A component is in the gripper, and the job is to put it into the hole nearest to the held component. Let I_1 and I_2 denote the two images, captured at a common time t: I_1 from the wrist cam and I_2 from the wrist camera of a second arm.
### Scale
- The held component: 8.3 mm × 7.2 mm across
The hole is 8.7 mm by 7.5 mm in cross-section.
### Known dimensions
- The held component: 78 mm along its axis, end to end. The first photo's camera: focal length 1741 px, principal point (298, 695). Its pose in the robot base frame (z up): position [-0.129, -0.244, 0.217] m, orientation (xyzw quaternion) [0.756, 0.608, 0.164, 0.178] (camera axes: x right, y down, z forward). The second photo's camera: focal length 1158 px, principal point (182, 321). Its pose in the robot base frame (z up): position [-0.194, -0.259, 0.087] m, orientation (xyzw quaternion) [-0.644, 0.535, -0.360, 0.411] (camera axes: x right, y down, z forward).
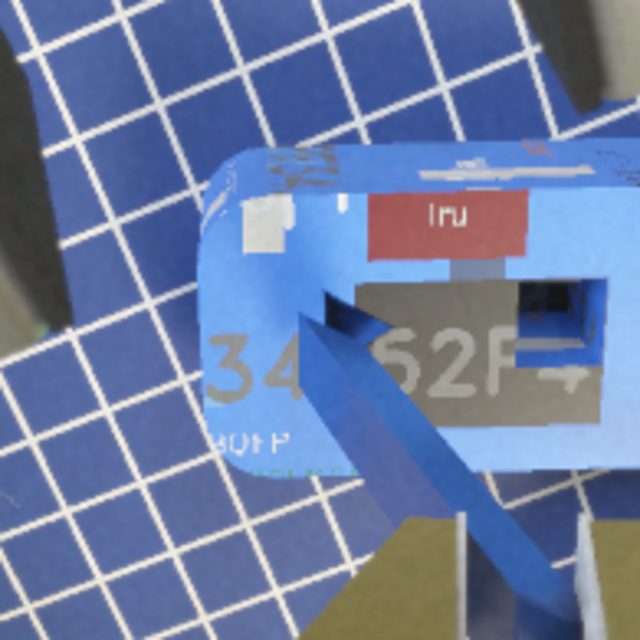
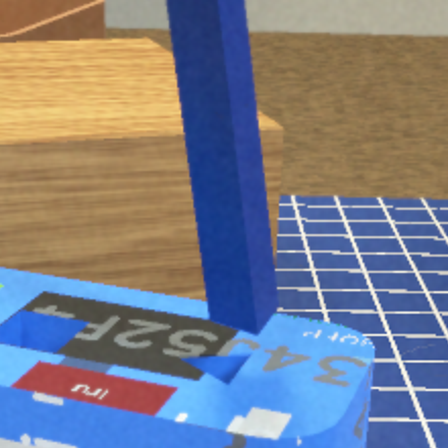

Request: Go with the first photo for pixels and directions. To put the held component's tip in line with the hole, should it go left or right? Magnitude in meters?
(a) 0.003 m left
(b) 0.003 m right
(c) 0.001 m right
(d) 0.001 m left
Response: b
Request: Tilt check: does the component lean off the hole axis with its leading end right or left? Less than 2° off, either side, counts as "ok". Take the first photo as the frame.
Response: Left
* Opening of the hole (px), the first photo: (347, 329)
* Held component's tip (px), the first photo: (319, 346)
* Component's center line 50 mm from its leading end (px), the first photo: (441, 506)
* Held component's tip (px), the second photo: (249, 322)
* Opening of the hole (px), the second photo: (219, 364)
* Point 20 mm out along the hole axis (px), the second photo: (225, 200)
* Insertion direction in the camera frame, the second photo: [-0.02, 0.91, 0.40]
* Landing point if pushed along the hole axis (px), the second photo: (246, 368)
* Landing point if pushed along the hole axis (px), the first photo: (317, 331)
